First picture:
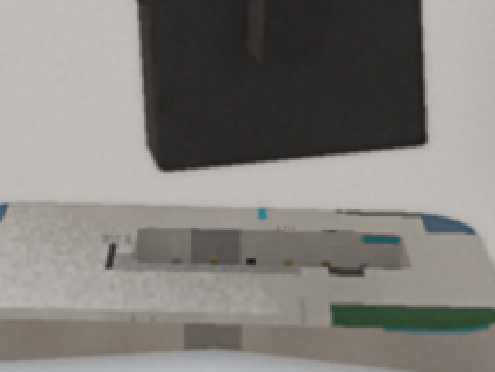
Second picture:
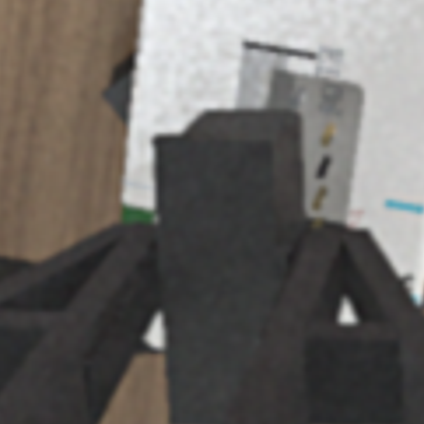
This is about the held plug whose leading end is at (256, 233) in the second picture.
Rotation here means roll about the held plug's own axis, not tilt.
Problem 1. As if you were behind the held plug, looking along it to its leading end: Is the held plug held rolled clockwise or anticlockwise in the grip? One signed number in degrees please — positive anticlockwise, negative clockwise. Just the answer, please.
0
